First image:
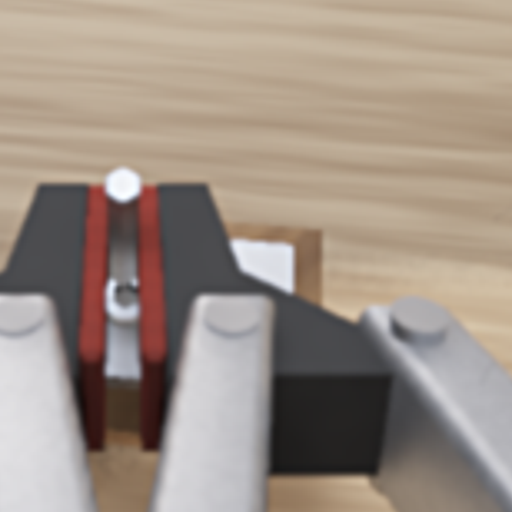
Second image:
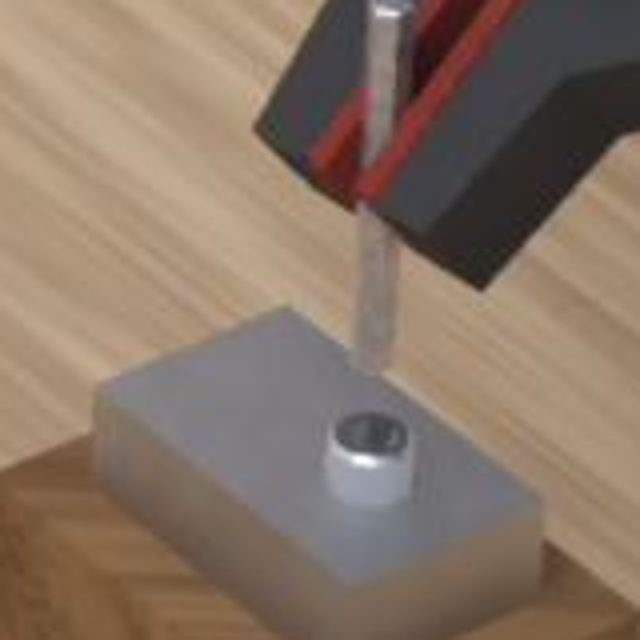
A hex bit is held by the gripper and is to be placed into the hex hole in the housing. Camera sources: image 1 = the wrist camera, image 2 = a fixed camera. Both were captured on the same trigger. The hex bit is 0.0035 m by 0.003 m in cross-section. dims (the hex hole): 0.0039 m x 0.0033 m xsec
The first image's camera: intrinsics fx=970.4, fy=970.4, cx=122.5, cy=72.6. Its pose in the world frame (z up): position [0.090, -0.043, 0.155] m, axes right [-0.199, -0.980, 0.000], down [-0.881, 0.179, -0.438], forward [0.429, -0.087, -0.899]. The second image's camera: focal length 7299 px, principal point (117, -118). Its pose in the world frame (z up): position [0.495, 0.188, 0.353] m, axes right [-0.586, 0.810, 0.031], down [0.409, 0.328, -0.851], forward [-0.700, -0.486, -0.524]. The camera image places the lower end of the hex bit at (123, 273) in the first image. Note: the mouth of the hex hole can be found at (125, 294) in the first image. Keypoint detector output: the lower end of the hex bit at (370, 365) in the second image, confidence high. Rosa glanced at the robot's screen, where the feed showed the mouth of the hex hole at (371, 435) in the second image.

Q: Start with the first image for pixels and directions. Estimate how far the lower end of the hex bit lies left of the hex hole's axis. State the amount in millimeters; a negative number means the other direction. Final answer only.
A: 0.3

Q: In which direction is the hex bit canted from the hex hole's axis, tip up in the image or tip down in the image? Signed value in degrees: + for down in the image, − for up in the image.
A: 0

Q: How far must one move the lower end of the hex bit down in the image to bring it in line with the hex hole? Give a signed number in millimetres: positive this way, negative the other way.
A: 0.9
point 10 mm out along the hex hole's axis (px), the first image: (125, 275)
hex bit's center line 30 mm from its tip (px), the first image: (123, 191)
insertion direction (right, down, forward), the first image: [0.00, 0.44, 0.90]
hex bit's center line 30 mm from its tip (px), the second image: (391, 25)
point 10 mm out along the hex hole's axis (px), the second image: (378, 325)
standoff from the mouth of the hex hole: 7.0 mm
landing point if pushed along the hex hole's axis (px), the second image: (366, 441)
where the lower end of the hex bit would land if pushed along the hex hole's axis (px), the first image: (123, 287)
